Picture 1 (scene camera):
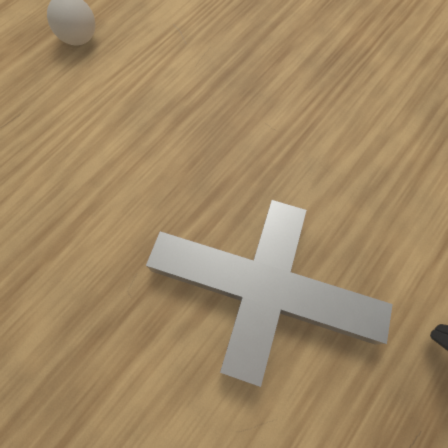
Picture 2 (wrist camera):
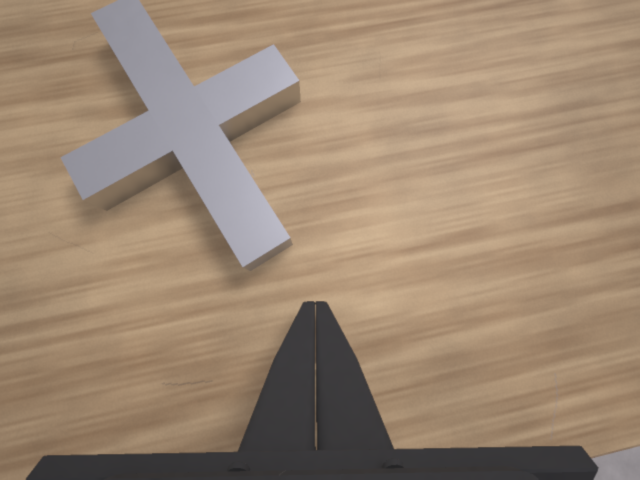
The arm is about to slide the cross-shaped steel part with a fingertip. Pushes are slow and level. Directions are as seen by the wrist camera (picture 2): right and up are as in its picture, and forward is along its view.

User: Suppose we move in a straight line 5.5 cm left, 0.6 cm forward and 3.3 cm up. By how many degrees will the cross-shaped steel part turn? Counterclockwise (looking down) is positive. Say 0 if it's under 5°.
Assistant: -12

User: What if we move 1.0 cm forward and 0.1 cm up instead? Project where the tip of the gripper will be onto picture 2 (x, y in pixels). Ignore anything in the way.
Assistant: [315, 298]
